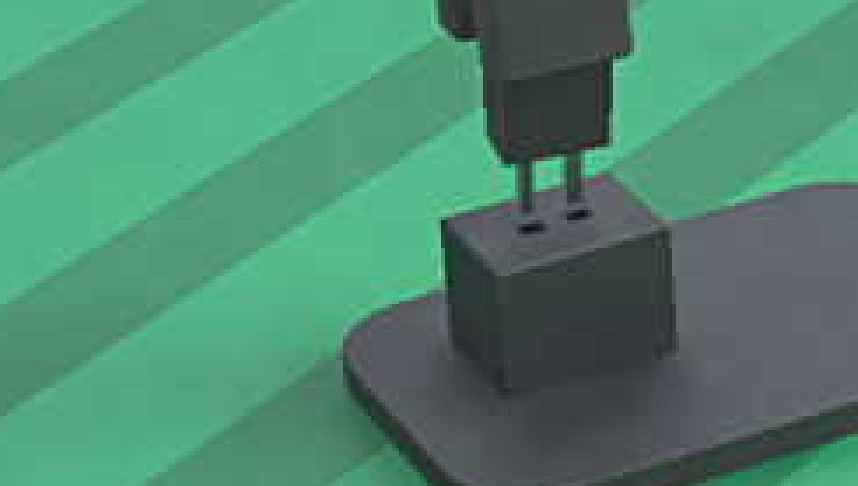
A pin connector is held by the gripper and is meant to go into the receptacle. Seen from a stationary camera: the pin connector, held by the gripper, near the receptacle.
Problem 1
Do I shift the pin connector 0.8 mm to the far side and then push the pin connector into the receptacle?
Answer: No. That move goes the wrong way. Tilt the pin connector's upper end 3° left and 7° to the far side, pivoting on its tip. Twist it 7° counterclockwise, as seen from its upper end. Move the pin connector 0.8 mm to the near side. Then slide it straight in.

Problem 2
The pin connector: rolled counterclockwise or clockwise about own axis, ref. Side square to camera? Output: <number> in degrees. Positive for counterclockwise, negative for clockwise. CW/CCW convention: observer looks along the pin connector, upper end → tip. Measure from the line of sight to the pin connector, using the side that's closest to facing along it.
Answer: 19

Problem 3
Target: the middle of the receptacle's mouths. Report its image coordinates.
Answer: (553, 220)

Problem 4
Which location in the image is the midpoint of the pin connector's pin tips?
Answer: (548, 205)

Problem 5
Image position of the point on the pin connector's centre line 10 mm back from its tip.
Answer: (548, 122)

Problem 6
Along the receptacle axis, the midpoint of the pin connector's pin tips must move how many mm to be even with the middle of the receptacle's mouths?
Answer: 1.3 mm

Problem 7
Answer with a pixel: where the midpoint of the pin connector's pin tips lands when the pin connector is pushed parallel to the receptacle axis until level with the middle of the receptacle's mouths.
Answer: (549, 216)

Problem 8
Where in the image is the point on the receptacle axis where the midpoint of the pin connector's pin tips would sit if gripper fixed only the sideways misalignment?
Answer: (553, 208)

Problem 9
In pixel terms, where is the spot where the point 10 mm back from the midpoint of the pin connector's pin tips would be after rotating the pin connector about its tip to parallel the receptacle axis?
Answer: (541, 116)
